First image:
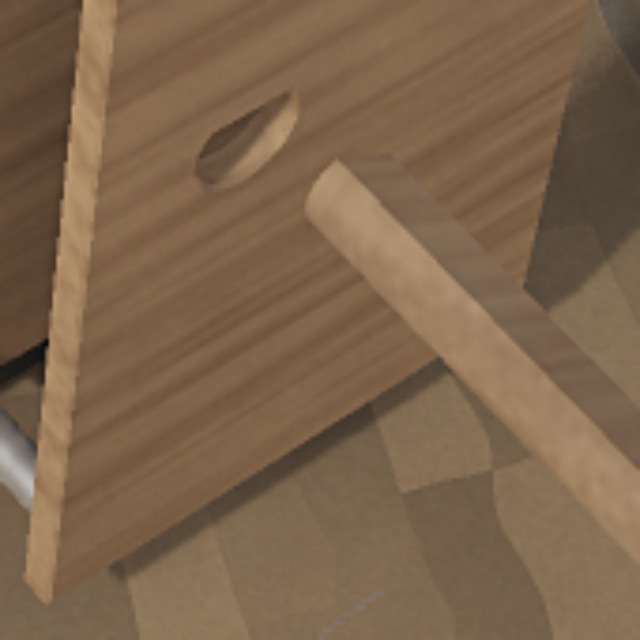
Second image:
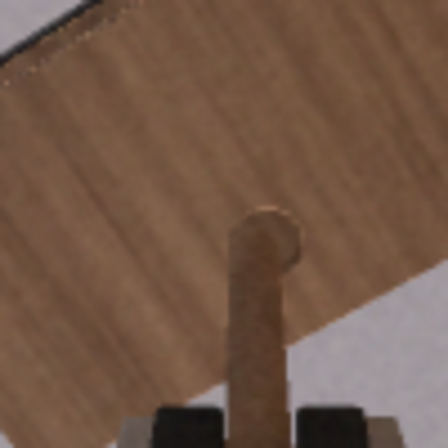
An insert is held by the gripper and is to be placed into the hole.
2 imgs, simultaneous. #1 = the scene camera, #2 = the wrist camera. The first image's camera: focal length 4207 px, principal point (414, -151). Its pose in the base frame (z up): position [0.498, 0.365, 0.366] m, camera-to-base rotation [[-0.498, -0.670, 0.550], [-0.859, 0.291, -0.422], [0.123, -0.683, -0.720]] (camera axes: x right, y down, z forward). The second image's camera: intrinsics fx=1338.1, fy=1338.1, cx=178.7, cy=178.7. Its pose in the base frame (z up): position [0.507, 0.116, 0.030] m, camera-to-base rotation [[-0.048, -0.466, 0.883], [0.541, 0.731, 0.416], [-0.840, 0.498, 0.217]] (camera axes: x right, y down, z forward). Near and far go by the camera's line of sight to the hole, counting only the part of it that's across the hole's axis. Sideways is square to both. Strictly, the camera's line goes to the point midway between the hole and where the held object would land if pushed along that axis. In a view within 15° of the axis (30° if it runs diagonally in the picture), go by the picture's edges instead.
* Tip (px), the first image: (348, 180)
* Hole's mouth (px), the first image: (247, 139)
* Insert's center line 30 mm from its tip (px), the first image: (566, 406)
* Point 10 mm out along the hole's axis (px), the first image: (318, 210)
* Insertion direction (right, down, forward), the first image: [-0.65, -0.60, 0.46]
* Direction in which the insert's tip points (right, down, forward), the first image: [-0.63, -0.61, 0.47]
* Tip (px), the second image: (247, 255)
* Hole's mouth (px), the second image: (268, 243)
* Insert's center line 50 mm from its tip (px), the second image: (249, 413)
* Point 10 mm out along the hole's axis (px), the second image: (268, 266)
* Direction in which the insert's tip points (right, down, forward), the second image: [0.04, -0.34, 0.94]
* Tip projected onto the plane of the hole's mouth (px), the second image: (247, 232)
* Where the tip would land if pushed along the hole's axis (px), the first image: (277, 110)
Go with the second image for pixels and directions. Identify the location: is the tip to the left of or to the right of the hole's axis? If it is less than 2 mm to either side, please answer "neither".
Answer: Left
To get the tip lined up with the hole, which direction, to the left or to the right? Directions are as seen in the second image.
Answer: Right
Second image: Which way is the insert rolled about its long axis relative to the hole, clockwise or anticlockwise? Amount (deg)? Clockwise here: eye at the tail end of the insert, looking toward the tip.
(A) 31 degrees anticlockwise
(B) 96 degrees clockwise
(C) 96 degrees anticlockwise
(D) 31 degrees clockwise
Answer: D
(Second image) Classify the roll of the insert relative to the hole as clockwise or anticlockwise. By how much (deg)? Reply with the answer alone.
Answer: Clockwise, 31 degrees
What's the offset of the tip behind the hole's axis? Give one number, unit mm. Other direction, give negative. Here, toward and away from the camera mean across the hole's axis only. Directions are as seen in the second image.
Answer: -1.9
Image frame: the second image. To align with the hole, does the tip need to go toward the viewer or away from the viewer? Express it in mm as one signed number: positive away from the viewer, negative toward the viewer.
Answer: +1.9
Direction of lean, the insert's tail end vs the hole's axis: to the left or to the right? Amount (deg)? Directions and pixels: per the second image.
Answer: Right, 1 degree
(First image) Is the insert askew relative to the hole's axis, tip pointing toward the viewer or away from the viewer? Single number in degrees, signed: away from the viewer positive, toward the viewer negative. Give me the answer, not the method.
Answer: +1
